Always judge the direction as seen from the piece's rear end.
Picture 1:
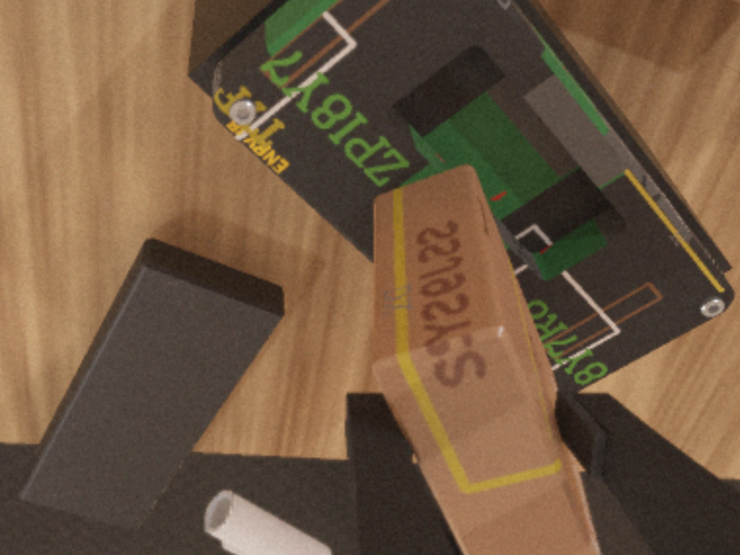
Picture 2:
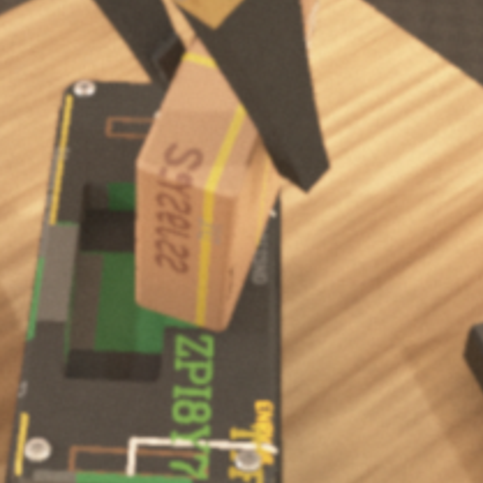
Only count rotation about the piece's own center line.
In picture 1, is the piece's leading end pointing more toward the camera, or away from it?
Away
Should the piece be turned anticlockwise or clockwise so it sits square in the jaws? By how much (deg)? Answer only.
Clockwise, 26 deg
